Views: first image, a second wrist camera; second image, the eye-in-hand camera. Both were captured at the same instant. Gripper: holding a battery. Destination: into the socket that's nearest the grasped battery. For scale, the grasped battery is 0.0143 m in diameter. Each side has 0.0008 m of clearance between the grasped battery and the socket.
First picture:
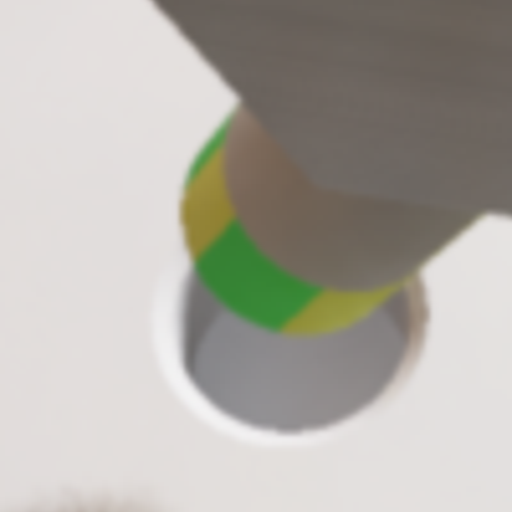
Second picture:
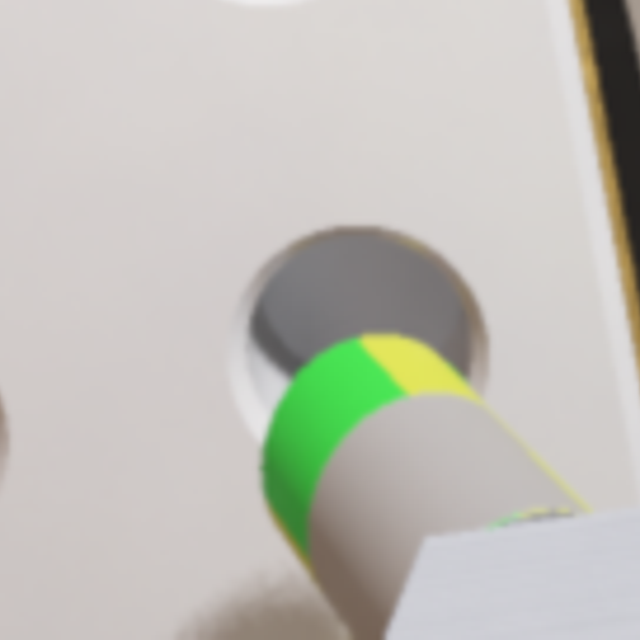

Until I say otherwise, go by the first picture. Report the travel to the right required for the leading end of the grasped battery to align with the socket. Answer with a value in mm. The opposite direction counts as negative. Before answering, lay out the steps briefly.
Tip at (292, 223), socket at (290, 314)
Gap along the axis ≈ 14.6 mm
Pushed straight in, it lands at (305, 309)
Its miss has a component of 15.2 px to the right
Scale that way ≈ 15.22 px/mm
Offset = 15.2 / 15.22 = 1.0 mm
Answer: -1.0
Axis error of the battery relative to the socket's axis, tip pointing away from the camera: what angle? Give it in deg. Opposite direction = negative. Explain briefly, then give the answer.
Tip at (292, 223)
10 mm back along its center line: (344, 170)
If it were straight, that would be at (282, 154)
The difference has a component of 20.7 px nearer to the camera
At about 16.13 px/mm, that's 20.7 / 16.13 = 1.3 mm
Its rear end leans asin(1.3 / 10) = 7° that way, so its tip points further from the camera
Answer: +7
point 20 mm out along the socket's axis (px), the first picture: (270, 192)
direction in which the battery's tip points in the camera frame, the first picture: [-0.29, 0.22, 0.93]
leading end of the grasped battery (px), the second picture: (365, 449)
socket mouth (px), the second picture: (358, 356)
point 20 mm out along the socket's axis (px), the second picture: (351, 502)
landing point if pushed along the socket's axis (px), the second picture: (370, 346)
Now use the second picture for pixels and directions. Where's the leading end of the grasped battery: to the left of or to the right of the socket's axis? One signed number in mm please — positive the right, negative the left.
+0.8
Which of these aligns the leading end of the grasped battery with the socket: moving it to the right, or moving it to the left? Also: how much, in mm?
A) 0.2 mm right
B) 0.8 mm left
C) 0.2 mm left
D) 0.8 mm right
B
